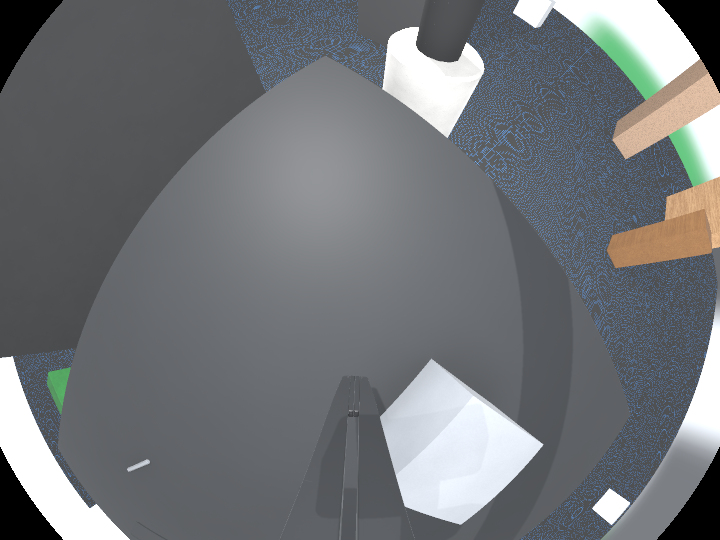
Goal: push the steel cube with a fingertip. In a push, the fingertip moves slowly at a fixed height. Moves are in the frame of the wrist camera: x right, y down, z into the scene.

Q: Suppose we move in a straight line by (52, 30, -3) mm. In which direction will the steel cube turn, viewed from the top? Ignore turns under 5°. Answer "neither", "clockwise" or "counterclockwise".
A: clockwise

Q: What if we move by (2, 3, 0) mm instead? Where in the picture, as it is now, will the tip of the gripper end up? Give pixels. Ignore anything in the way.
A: (358, 384)

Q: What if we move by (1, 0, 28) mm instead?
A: (356, 359)

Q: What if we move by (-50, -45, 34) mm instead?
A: (276, 285)

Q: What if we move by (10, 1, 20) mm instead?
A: (373, 365)
